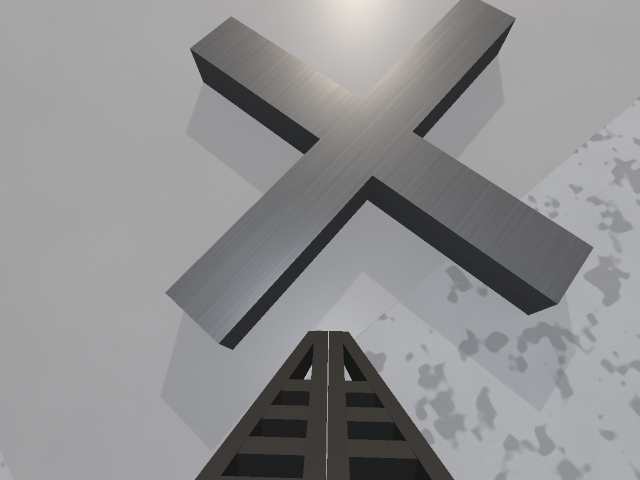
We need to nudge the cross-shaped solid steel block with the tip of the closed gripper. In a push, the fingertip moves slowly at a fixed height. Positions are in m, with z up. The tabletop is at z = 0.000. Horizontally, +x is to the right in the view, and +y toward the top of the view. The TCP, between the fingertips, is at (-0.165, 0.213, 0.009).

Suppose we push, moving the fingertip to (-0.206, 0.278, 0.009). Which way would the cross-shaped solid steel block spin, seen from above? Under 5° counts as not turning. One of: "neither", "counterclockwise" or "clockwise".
clockwise

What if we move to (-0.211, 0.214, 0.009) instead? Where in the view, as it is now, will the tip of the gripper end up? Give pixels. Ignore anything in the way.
(152, 334)

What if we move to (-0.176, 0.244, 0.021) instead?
(287, 210)

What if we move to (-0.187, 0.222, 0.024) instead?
(233, 290)
